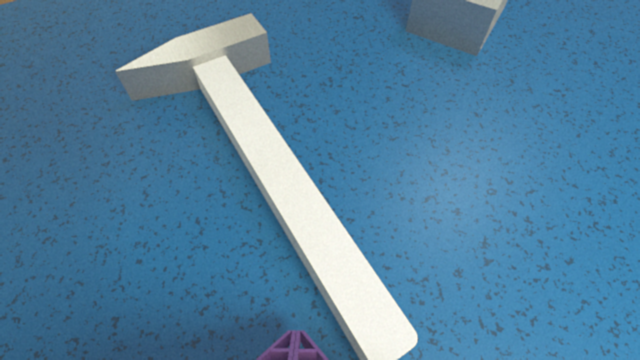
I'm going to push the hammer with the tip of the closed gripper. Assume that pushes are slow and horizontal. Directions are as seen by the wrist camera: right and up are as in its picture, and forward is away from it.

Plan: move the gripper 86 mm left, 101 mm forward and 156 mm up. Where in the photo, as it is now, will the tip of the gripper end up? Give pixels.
[184, 56]

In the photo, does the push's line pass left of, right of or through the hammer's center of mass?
Left of it

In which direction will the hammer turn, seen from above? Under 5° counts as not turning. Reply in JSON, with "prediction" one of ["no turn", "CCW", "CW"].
{"prediction": "CW"}
